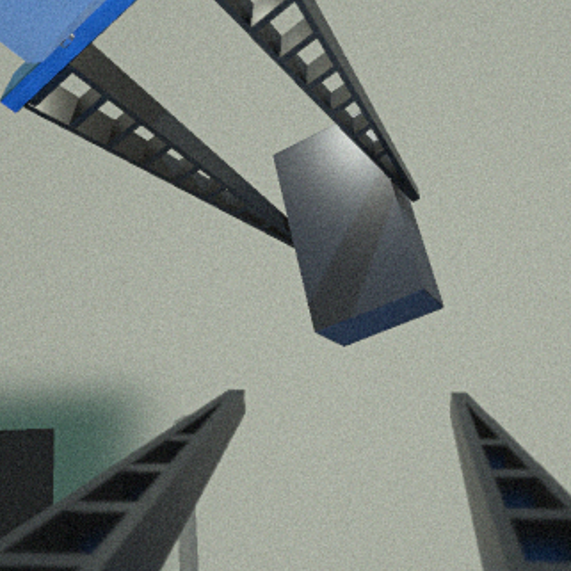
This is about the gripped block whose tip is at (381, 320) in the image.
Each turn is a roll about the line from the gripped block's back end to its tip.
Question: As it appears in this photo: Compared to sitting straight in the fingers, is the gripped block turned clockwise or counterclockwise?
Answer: clockwise
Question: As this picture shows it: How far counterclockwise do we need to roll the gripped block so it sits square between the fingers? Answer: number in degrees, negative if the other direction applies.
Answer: 11
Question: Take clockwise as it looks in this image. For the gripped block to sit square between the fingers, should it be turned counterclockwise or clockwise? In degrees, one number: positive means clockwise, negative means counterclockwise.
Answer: -11
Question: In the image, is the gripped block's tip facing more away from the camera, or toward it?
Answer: toward
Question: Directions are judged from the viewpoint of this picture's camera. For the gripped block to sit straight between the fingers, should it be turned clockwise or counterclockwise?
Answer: counterclockwise
